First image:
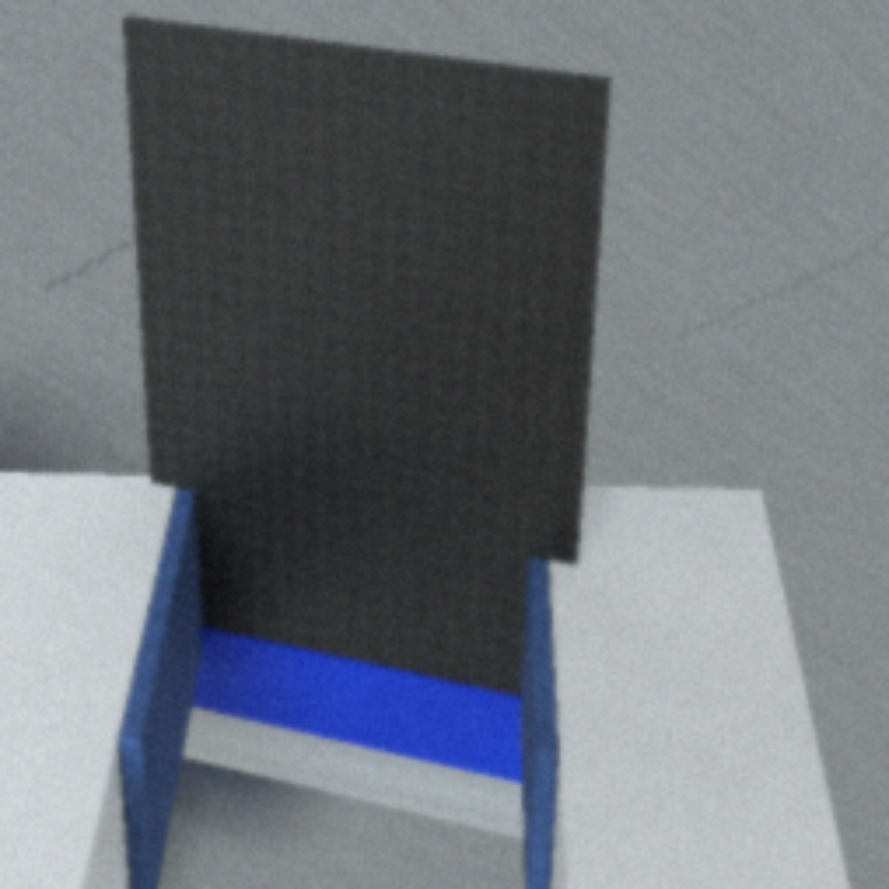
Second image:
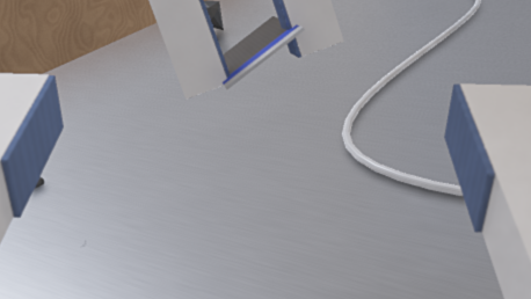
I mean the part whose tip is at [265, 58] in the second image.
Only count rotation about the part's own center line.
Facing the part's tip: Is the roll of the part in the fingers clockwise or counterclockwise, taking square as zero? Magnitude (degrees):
18 degrees counterclockwise
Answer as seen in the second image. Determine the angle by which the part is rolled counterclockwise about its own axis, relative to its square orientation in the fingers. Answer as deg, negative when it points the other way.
18
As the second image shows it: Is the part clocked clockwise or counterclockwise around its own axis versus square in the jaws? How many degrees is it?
18 degrees counterclockwise
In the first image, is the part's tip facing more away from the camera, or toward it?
away
